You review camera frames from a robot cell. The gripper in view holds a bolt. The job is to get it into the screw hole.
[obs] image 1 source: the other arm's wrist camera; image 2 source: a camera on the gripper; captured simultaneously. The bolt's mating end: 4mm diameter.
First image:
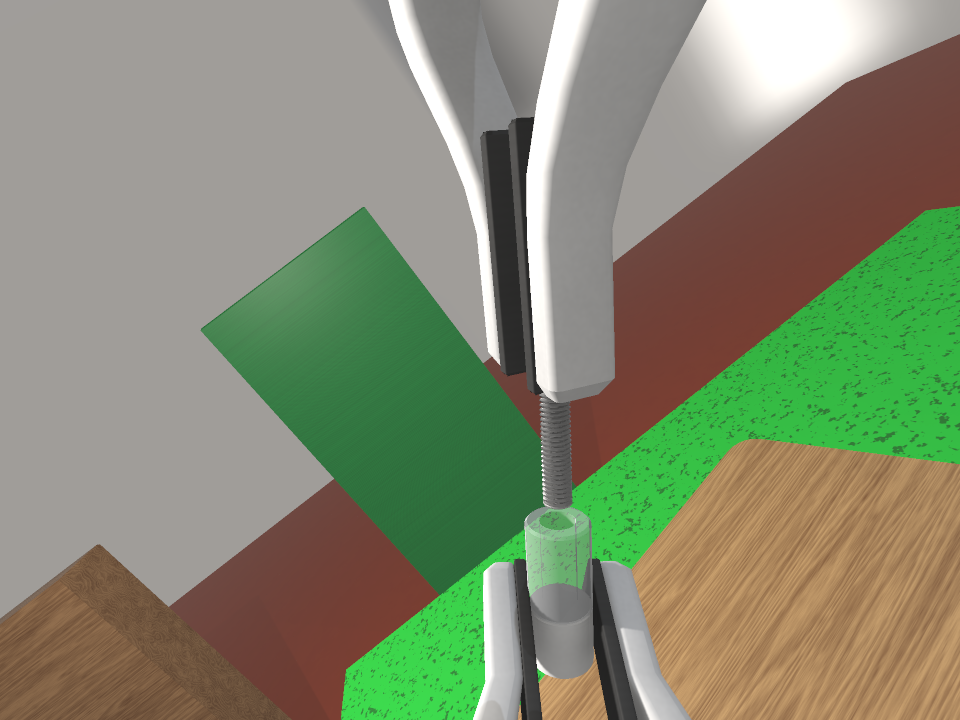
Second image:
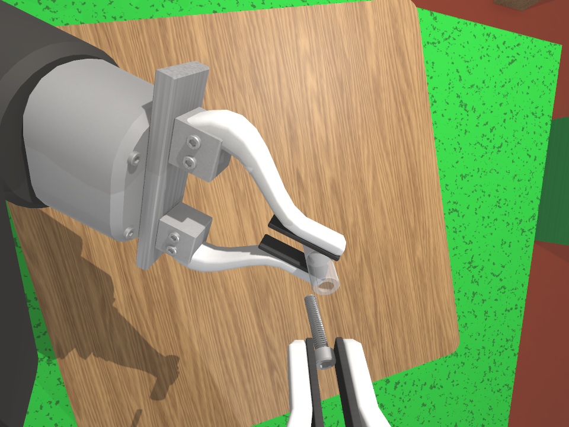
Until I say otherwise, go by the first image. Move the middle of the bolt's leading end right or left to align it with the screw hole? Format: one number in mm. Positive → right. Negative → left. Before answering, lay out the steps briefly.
Tip at (557, 503), screw hole at (557, 520)
Gap along the axis ≈ 7.1 mm
Pushed straight in, it lands at (559, 550)
Its miss has a component of 0.8 px right
Scale that way ≈ 7.05 px/mm
Offset = 0.8 / 7.05 = 0.1 mm
So: -0.1

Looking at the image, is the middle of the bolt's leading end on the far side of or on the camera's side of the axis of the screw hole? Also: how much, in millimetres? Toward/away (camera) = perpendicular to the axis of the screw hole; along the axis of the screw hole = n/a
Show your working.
The first image: tip at (557, 503), screw hole at (557, 520)
The second image: tip at (310, 298), screw hole at (326, 286)
Let g be the gap along the axis, d the offset away from the first image's camera, and s the offset to the right in the first image
s ≈ 0.1 mm
In the first image it looks 2.2 mm out along the axis: 0.87 g + 0.49 d = 2.2
In the second image it looks -6.0 mm across the axis (right is positive): 0.73 d - 0.68 s = -6.0
Solving: g = 7.1 mm, d = -8.1 mm
So: Camera's side, 8.1 mm

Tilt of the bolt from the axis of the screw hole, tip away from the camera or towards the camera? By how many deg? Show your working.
If it were straight, the bolt would be seen about 62° from end-on
It's seen about 64° from end-on
Its back end leans 64 - 62 = 2° away from the camera, so its tip points towards the camera
So: Towards, 2 deg
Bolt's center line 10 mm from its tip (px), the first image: (555, 431)
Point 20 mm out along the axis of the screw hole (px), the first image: (553, 392)
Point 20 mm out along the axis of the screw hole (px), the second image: (339, 338)
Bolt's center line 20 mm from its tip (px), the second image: (323, 357)
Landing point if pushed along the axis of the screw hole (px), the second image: (306, 281)
